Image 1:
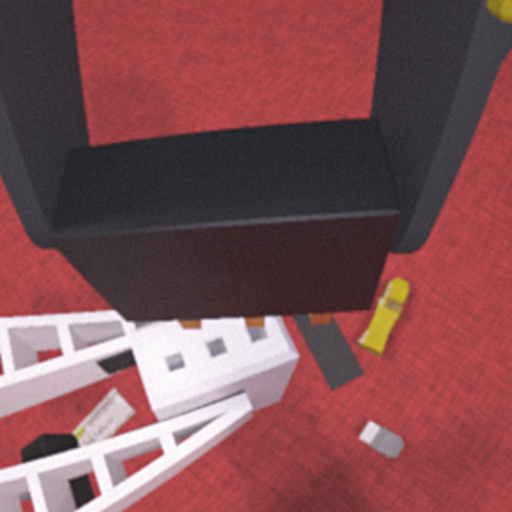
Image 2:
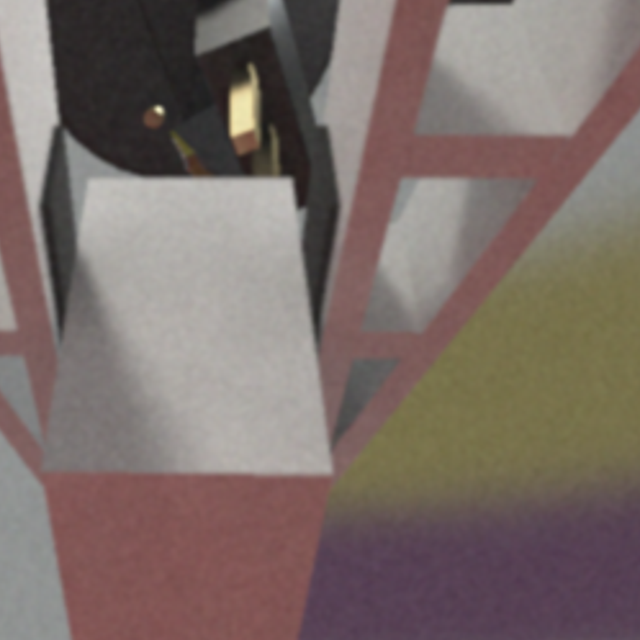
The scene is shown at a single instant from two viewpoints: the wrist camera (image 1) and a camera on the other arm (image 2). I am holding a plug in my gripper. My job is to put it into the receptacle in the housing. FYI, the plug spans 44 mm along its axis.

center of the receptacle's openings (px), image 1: (217, 346)
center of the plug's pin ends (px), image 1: (255, 318)
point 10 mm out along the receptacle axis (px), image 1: (216, 331)
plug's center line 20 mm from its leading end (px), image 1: (243, 272)
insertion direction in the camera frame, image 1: [0.04, 0.53, 0.85]
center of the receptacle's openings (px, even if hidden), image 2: (198, 321)
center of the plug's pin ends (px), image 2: (267, 199)
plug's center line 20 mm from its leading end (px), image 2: (264, 127)
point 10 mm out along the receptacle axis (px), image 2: (198, 280)
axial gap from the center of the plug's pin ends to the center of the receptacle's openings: 40 mm
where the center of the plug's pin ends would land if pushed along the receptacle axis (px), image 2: (281, 342)
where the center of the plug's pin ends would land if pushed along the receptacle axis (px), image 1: (246, 380)
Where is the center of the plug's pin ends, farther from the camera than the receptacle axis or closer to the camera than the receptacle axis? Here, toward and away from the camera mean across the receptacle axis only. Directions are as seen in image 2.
farther
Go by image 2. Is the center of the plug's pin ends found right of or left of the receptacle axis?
right
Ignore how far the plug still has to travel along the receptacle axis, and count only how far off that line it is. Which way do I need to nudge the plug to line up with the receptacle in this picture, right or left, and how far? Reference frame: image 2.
Left, 12 mm
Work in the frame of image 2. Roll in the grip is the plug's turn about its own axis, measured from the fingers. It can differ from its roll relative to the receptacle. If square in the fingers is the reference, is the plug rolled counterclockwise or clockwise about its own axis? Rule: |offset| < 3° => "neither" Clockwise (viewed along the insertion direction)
neither
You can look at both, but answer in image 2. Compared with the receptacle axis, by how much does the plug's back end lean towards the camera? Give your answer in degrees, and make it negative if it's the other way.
+9.8
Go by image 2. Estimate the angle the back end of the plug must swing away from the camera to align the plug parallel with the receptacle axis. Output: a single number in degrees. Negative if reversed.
+9.8
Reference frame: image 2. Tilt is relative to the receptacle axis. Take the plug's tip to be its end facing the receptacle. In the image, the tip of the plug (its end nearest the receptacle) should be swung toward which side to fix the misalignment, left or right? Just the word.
right
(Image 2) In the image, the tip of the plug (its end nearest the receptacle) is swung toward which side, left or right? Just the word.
left
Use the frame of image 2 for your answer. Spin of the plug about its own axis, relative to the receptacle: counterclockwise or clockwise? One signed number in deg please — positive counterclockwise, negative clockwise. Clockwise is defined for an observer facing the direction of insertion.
-22.2
